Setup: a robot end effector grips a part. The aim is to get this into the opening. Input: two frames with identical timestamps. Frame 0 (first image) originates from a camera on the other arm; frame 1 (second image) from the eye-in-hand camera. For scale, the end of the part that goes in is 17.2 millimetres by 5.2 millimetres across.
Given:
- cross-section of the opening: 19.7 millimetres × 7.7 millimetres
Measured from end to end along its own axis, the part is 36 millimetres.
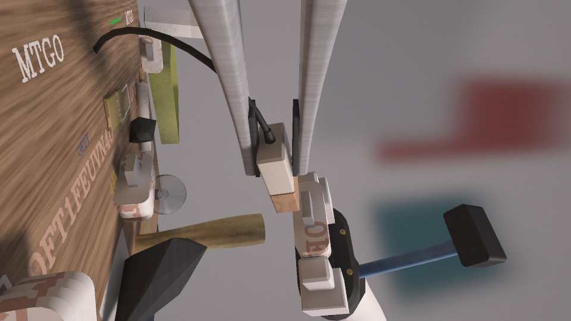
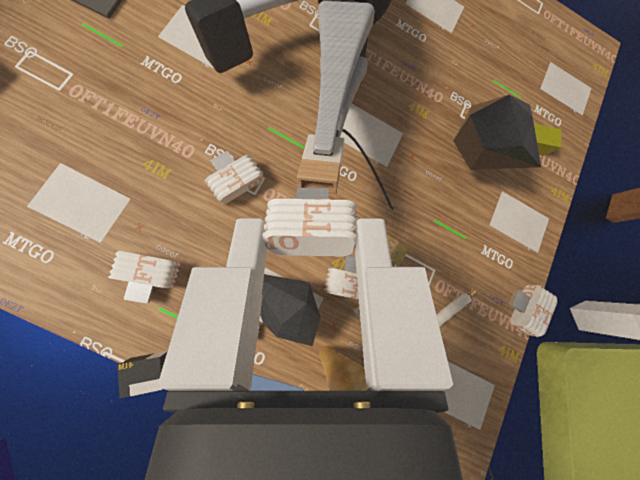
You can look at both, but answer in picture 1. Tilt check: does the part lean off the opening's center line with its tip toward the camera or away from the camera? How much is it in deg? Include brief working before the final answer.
Tip at [305, 203]
30 mm back along its center line: [311, 223]
If it were straight, that would be at [312, 229]
The difference has a component of 5.2 px away from the camera
At about 1.38 px/mm, that's 5.2 / 1.38 = 3.8 mm
Its back end leans asin(3.8 / 30) = 7° that way, so its tip points toward the camera
Final answer: 7° toward

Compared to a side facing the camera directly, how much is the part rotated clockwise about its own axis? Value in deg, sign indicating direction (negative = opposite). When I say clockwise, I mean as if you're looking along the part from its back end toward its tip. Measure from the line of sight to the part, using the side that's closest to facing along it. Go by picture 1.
-10

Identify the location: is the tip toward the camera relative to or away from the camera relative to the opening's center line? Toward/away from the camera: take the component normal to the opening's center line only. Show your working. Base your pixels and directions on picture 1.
Picture 1: tip at [305, 203], opening at [287, 193]
Picture 2: tip at [313, 191], opening at [317, 186]
Let g be the gap along the axis, d the offset away from picture 1's camera, and s the offset to the right in picture 1
s ≈ 8.1 mm
In picture 1 it looks 8.7 mm out along the axis: 0.6 g - 0.8 d + 0.04 s = 8.7
In picture 2 it looks -1.6 mm across the axis (right is positive): 1.0 d + 0.03 s = -1.6
Solving: g = 11.5 mm, d = -1.8 mm
Final answer: Toward

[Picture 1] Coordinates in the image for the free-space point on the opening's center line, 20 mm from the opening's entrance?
[293, 212]

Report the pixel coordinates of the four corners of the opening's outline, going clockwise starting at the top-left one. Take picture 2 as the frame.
[300, 179], [333, 183], [333, 192], [301, 188]

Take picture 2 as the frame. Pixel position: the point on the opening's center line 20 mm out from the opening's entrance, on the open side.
[311, 212]

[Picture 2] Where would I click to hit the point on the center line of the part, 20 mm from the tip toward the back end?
[311, 220]

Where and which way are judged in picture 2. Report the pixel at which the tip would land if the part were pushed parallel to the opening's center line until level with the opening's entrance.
[316, 176]

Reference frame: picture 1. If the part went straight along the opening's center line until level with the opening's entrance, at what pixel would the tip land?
[302, 191]

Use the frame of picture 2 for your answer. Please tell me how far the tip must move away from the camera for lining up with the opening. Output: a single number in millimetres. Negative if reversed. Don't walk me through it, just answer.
8.1

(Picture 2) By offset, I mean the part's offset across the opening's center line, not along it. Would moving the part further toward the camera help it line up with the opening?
No
